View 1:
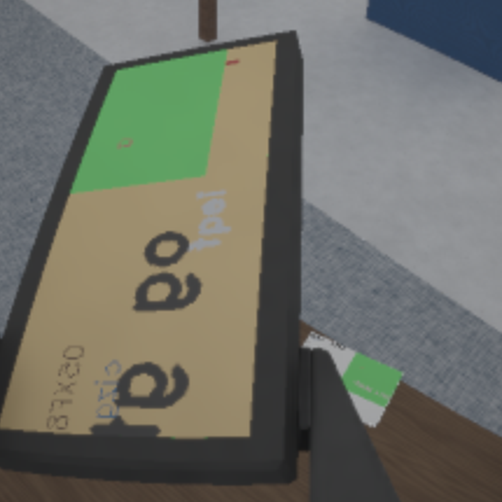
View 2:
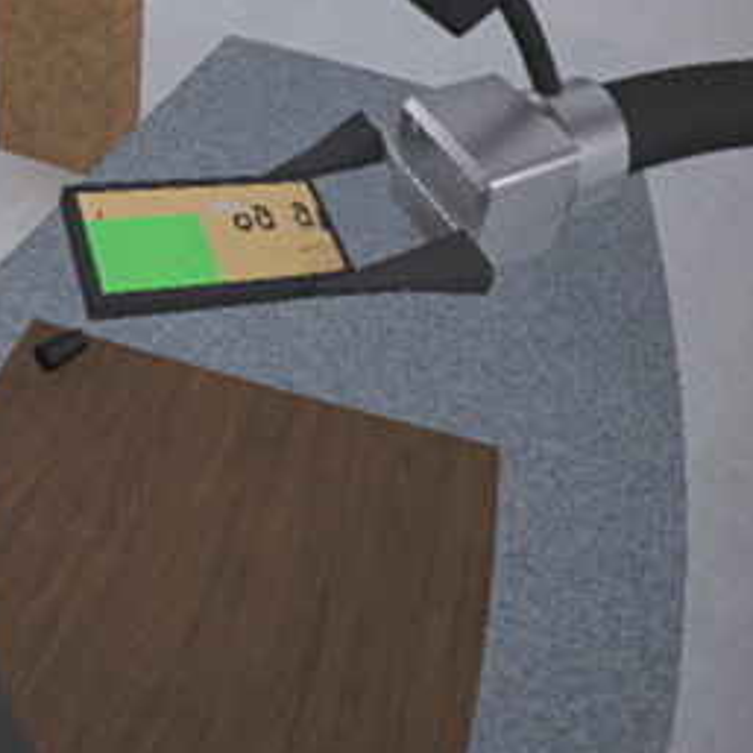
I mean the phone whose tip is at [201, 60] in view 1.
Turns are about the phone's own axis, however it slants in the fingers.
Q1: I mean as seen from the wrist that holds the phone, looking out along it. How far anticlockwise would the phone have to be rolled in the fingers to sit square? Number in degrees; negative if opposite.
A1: -12
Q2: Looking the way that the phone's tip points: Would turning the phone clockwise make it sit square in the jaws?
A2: Yes
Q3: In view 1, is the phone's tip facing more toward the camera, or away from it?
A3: Away
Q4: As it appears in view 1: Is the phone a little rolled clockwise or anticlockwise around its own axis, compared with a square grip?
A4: Anticlockwise
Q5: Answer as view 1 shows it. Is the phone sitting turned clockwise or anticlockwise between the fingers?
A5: Anticlockwise
